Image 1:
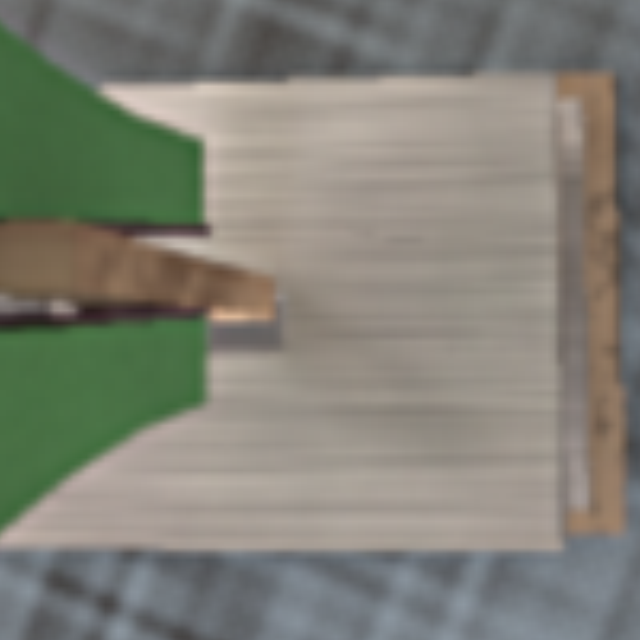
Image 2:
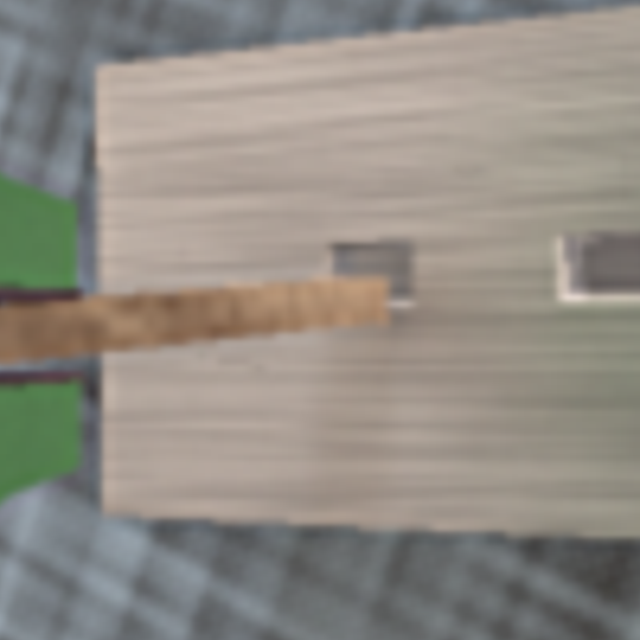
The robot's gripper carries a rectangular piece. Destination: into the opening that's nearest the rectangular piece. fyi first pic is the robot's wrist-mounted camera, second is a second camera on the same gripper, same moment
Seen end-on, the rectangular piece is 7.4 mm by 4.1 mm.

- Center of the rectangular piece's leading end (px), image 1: (237, 298)
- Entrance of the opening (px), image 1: (238, 324)
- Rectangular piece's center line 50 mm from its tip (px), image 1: (100, 273)
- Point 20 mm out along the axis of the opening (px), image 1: (176, 331)
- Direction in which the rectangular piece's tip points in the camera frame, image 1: [0.08, 0.06, 1.00]
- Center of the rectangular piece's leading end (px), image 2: (354, 300)
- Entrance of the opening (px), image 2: (369, 273)
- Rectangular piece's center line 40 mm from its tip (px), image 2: (51, 327)
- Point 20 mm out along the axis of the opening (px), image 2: (252, 269)
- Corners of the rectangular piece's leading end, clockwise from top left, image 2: (320, 279), (386, 276), (388, 321), (322, 322)
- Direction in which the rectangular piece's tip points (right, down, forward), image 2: [0.57, -0.06, 0.82]
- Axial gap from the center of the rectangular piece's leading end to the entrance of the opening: 2.0 mm
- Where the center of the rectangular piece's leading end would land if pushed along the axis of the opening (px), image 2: (364, 300)
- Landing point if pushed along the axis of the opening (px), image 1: (243, 298)
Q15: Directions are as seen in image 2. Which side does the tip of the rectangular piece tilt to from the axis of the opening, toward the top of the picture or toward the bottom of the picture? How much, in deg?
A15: Up, 3 degrees
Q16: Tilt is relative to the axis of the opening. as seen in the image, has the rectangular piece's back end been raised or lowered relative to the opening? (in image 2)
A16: it's been lowered.
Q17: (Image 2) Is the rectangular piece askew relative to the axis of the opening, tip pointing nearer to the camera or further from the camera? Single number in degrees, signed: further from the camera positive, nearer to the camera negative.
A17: -4
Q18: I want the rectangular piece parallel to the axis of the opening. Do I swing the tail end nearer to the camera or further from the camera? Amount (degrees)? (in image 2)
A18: Nearer, 4 degrees
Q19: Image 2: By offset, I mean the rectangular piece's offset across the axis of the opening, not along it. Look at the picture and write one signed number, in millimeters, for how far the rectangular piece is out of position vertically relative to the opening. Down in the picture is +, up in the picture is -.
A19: +2.5 mm
